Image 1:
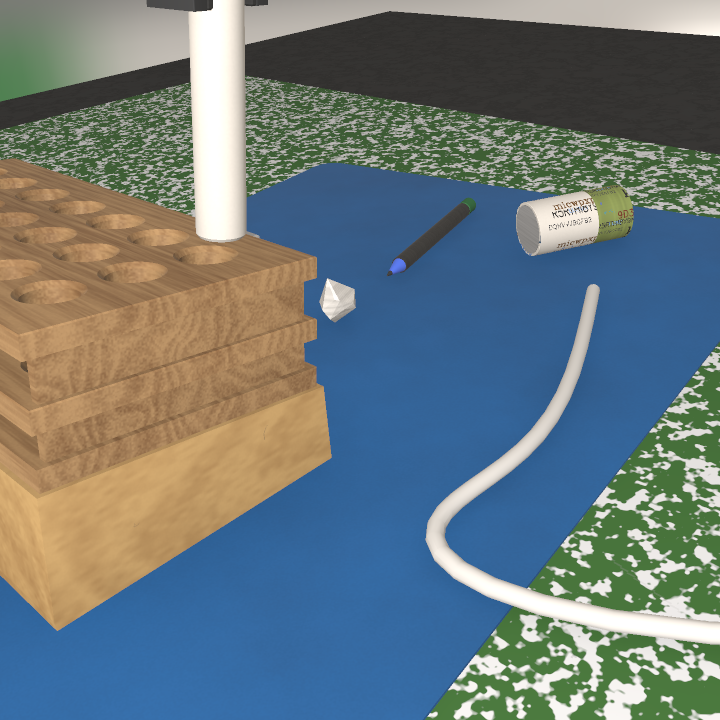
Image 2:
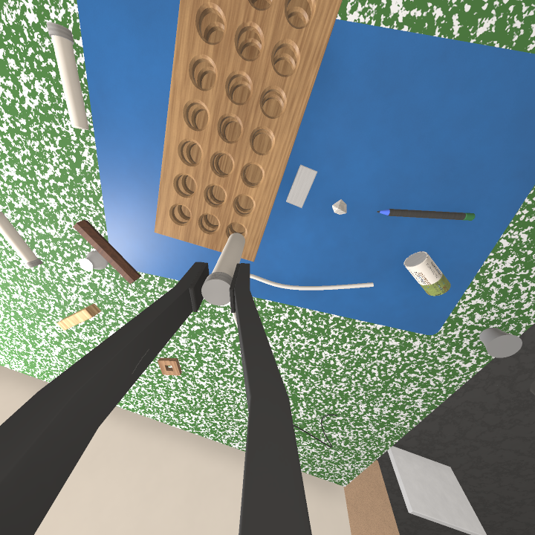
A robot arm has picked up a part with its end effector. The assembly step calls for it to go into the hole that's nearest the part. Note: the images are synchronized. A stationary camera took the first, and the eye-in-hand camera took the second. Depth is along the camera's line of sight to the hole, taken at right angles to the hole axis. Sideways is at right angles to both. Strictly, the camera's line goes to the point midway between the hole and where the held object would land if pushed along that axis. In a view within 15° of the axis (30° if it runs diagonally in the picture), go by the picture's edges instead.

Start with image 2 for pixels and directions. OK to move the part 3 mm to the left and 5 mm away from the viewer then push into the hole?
Not yet. That move goes the wrong way. Swing the part's tail end 2.7° toward the viewer, pivoting on its tip. Move the part 3 mm to the left and 5 mm toward the viewer. Then guide it straight in.
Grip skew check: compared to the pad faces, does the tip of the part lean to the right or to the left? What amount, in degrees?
0.0°
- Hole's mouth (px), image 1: [205, 254]
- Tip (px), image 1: [221, 235]
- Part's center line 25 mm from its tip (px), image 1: [219, 151]
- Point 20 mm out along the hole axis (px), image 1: [202, 189]
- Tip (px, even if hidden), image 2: [237, 240]
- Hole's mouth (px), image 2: [236, 232]
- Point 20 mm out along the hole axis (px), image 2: [233, 239]
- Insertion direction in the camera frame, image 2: [-0.02, -0.43, 0.90]
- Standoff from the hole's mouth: 7 mm
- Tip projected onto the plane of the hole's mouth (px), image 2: [237, 238]
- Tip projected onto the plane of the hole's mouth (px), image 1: [222, 256]
